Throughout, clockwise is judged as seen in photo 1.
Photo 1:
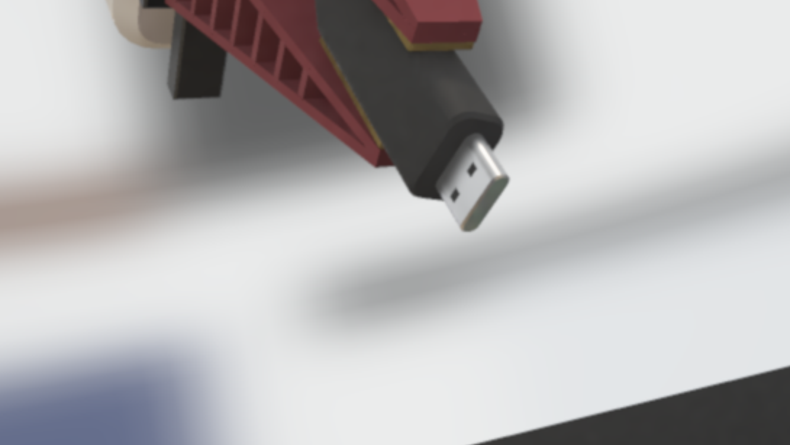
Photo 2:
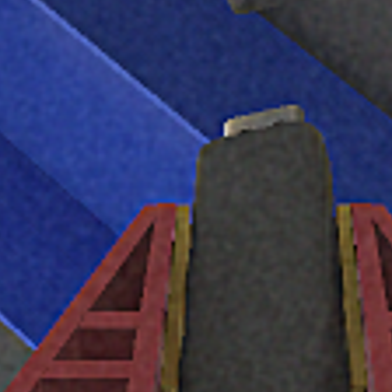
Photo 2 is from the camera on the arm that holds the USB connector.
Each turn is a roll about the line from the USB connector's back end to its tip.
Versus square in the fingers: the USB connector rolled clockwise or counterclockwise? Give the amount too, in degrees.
clockwise, 15°
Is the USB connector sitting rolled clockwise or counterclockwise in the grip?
clockwise
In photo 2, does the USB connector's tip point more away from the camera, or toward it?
away
